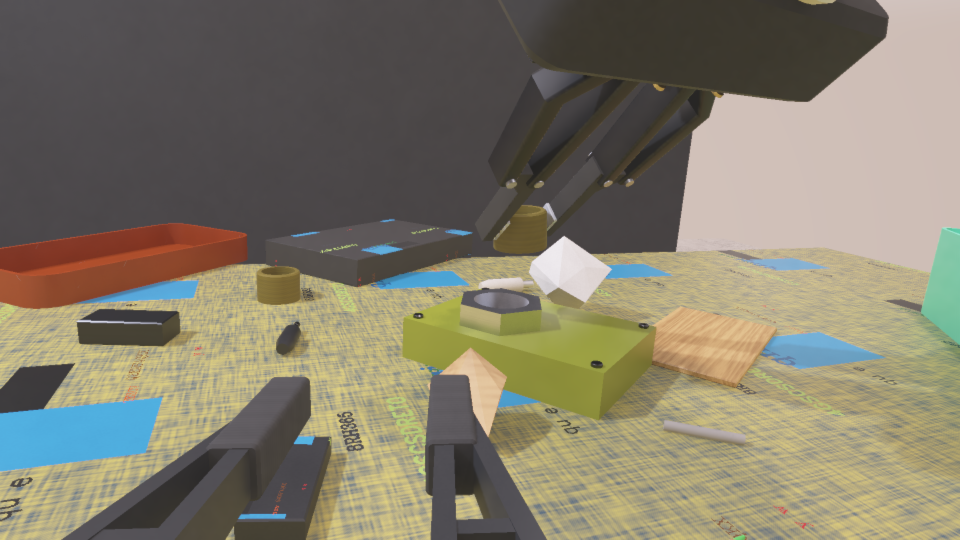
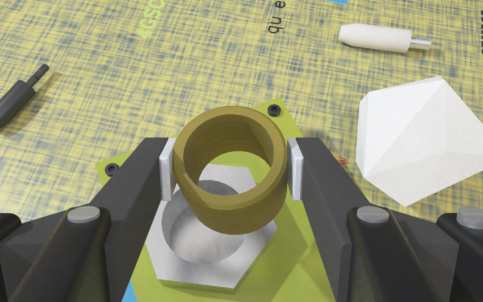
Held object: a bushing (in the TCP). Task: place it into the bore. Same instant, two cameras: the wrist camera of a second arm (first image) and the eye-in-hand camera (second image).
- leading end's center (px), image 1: (520, 246)
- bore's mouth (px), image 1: (501, 300)
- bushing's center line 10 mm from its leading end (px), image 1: (519, 228)
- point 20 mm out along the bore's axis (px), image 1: (503, 262)
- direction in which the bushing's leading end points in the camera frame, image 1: [0.03, 0.96, 0.29]
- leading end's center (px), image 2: (236, 185)
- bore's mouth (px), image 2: (205, 220)
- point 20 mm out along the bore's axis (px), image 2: (201, 197)
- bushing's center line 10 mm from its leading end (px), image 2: (232, 170)
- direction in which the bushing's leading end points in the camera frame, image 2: [0.10, 0.46, 0.88]
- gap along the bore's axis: 27.7 mm
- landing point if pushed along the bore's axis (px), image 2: (236, 219)
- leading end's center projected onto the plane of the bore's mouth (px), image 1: (516, 297)
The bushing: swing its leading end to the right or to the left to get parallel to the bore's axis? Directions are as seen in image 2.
left
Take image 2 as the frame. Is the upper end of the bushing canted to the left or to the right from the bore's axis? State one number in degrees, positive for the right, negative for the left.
-6
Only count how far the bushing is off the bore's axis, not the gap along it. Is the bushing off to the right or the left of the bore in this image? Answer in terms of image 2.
The right
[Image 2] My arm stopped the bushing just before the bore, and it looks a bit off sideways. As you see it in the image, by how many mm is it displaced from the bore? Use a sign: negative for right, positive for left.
-10.2 mm
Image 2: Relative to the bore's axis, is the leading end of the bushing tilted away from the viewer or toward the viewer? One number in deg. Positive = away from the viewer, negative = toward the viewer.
-1
